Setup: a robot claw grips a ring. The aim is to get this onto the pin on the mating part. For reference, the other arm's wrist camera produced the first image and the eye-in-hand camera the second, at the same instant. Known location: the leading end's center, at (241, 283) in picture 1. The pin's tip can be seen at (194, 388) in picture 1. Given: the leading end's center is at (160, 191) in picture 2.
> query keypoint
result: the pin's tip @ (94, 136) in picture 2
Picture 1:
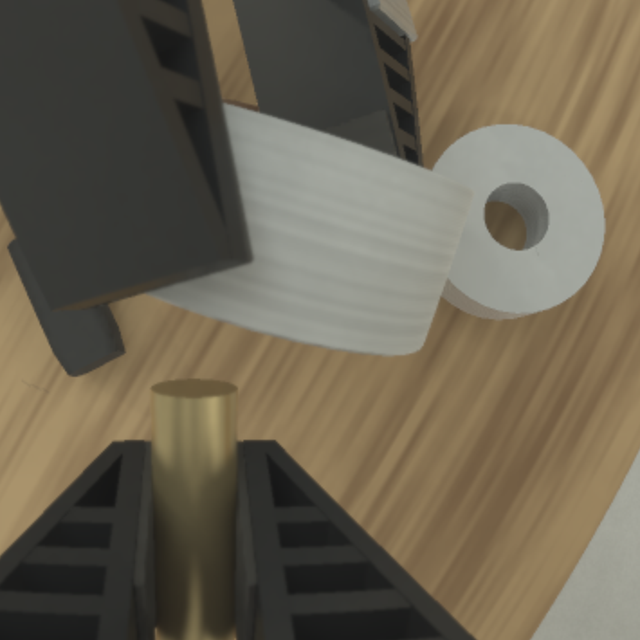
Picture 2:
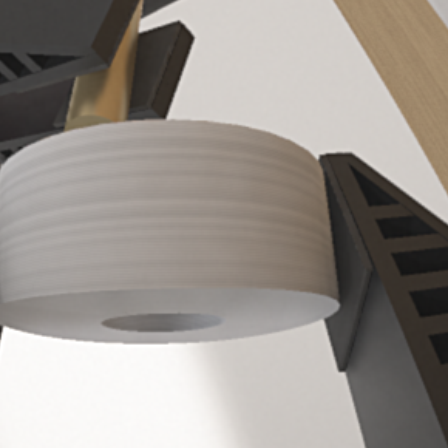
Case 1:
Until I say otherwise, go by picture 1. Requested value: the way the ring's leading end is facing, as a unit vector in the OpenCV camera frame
[-0.29, 0.94, 0.20]
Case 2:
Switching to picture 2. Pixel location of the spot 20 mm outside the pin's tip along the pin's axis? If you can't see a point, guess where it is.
(74, 258)
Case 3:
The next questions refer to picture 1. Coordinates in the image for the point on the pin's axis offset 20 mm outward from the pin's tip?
(194, 184)
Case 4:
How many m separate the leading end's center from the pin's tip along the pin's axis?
0.0097 m
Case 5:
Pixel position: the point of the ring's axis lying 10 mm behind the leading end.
(268, 195)
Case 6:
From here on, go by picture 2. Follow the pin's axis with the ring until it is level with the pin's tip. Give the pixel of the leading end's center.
(164, 136)
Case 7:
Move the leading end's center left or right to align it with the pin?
left
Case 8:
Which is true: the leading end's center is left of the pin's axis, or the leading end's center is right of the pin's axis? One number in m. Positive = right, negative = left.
0.0096
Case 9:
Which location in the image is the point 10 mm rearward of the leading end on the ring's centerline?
(162, 267)
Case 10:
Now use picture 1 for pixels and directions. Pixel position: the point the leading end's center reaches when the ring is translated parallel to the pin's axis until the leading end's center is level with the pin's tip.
(240, 371)
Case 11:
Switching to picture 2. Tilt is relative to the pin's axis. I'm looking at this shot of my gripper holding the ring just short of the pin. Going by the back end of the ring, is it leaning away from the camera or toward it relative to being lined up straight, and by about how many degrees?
Away from the camera, 16.2°
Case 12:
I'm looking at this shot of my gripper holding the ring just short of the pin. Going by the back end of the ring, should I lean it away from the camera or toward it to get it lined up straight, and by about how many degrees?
Toward the camera, 16.2°
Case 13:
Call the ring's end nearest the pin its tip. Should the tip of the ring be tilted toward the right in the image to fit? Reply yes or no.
yes
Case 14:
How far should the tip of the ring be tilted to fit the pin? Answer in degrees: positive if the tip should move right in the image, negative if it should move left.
+6.0°
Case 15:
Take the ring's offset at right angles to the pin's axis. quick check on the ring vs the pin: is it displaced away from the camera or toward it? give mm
toward the camera, 1.9 mm
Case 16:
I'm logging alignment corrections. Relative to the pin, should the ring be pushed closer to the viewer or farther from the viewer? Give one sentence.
It should be pushed farther from the viewer.
